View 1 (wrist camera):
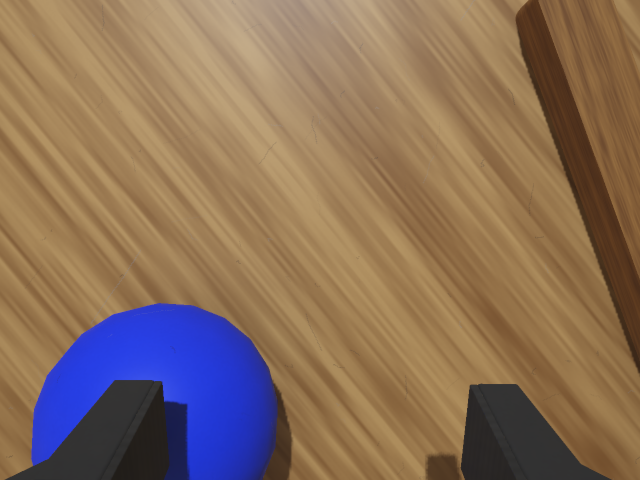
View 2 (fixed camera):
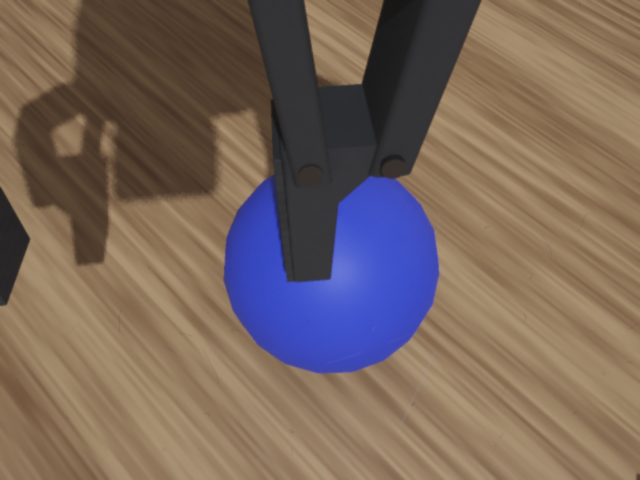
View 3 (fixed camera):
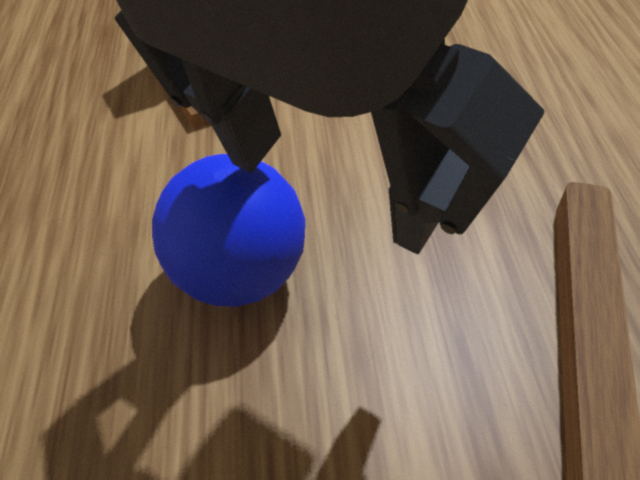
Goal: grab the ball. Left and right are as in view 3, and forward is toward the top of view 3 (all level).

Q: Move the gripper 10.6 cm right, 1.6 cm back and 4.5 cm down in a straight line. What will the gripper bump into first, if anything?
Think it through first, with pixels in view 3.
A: Path of the gripper's tip: [333, 185] to [592, 291]
Height above the table: 7.2 cm to 2.7 cm
Nothing is in the way.
Answer: Nothing
